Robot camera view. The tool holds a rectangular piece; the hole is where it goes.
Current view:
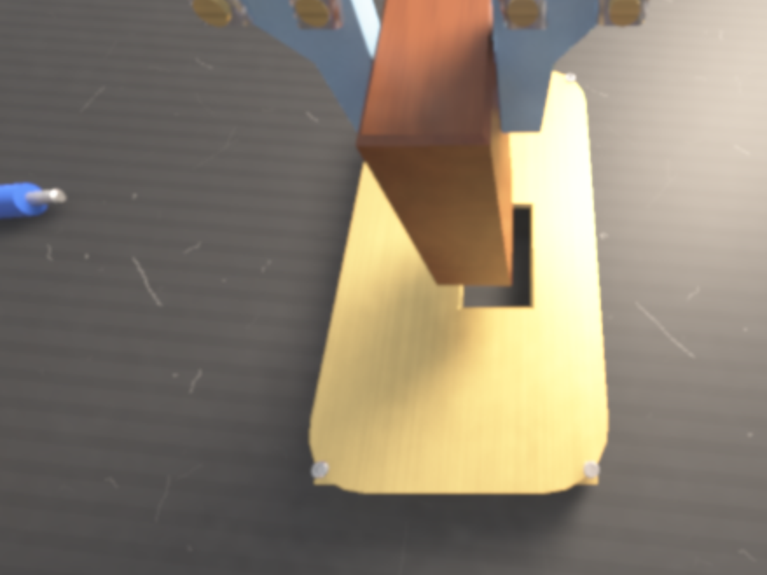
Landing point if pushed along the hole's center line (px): (482, 253)
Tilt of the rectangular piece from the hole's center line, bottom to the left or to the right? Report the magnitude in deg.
Right, 1°
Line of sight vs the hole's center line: 27°
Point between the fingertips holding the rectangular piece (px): (451, 117)
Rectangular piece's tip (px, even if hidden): (477, 230)
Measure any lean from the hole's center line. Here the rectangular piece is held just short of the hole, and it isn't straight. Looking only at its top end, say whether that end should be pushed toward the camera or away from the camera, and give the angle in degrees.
Away from the camera, 2°
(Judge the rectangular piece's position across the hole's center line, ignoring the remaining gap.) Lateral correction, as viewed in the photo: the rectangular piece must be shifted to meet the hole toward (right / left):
Right
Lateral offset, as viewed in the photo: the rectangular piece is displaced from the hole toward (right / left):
Left
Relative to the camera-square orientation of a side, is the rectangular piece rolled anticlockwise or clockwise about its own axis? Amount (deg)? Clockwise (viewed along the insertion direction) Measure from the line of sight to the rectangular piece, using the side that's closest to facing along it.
Clockwise, 16°
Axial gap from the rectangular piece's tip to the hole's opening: 15.9 mm
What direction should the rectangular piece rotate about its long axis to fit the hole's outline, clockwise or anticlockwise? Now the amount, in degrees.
0°
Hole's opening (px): (498, 253)
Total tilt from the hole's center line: 2°
